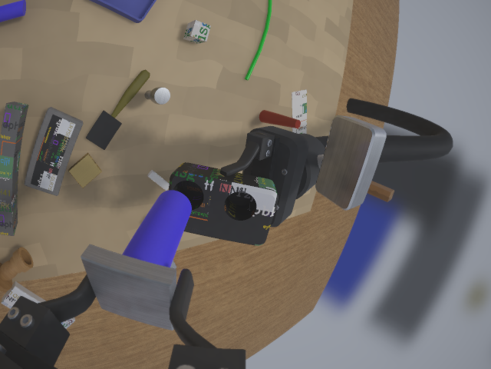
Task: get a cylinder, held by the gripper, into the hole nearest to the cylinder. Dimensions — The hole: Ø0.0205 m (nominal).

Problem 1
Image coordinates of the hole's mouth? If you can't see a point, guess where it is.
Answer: (187, 195)
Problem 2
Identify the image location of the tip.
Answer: (174, 206)
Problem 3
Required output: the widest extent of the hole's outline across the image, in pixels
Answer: 32
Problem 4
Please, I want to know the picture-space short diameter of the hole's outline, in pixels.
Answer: 28
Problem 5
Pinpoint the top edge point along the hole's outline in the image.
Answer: (186, 180)
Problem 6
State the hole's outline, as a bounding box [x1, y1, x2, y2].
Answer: [172, 180, 203, 210]
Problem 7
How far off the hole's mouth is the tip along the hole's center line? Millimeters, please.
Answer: 26.9 mm
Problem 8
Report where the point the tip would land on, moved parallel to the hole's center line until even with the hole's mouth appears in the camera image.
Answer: (186, 186)
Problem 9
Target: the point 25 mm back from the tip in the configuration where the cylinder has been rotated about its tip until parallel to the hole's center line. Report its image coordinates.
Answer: (157, 232)
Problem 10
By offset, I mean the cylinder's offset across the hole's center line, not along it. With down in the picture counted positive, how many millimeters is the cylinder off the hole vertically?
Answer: -6.0 mm
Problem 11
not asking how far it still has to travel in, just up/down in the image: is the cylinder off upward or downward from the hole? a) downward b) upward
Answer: b
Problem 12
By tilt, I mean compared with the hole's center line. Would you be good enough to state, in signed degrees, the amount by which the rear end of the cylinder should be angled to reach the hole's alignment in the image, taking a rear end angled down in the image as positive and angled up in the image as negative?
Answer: -5°
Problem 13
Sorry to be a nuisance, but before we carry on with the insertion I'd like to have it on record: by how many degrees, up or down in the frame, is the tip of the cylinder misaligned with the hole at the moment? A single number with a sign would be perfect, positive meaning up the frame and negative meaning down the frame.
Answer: +5°
